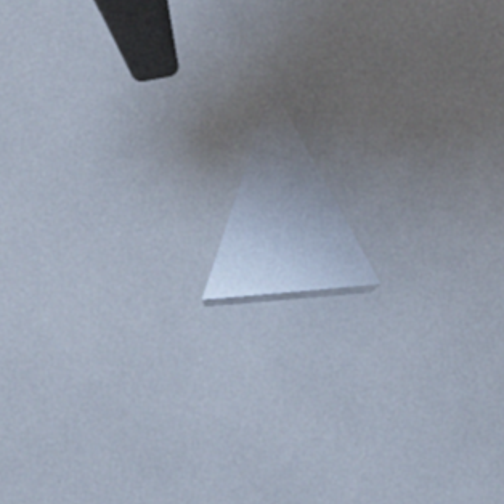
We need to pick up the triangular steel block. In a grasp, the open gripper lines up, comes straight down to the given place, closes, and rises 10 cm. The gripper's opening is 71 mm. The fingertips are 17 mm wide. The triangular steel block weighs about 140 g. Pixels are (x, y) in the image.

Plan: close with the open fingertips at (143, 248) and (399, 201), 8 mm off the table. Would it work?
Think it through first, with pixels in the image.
Way in: clear.
The fingers overlap it by 6 mm from their tips.
Width at the pads: 35 mm
Once gripped, the pads press on it about 25° from head-on.
Weight: about 140 g
Center of mass: (283, 228), 1 mm horizontally from the middle of where it's gripped
The pads can hold that.
Answer: Yes
